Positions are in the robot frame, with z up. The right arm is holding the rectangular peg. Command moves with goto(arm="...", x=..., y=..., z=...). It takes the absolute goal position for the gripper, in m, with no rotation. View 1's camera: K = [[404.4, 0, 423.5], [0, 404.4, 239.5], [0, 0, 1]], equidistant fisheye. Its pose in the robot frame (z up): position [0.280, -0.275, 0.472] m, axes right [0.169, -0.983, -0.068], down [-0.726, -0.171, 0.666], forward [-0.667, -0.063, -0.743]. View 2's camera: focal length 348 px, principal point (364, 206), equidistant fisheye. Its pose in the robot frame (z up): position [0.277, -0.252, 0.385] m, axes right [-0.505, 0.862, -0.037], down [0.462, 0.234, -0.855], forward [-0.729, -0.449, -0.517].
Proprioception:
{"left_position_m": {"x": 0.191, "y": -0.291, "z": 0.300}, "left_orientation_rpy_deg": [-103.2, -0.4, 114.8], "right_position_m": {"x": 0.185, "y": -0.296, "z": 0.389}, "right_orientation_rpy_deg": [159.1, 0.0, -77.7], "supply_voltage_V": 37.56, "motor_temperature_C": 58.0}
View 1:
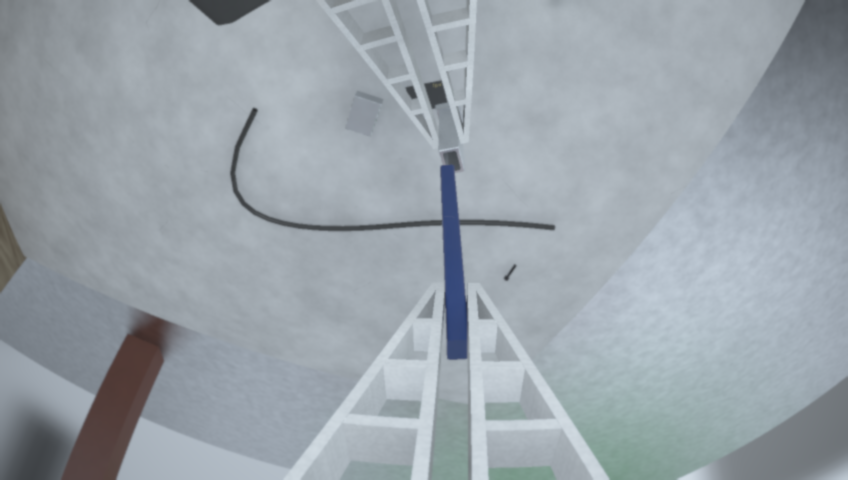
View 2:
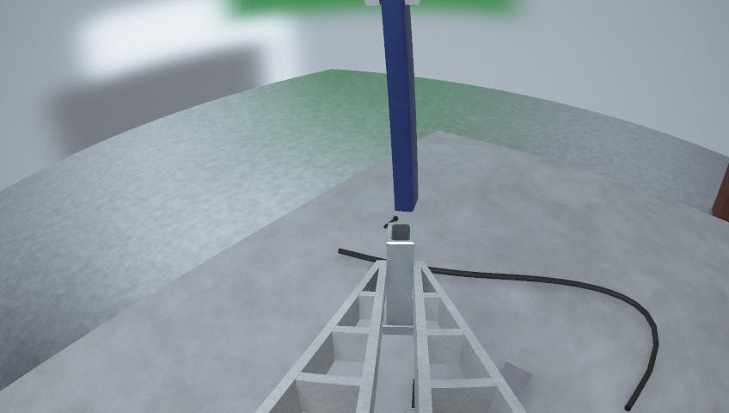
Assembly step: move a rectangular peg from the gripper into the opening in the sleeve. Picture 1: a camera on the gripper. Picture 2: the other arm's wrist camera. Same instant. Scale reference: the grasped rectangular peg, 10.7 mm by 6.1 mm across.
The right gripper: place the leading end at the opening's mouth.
goto(arm="right", x=0.185, y=-0.298, z=0.377)

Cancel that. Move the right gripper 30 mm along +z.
goto(arm="right", x=0.185, y=-0.296, z=0.419)

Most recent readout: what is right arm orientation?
[159.1, 0.0, -77.7]
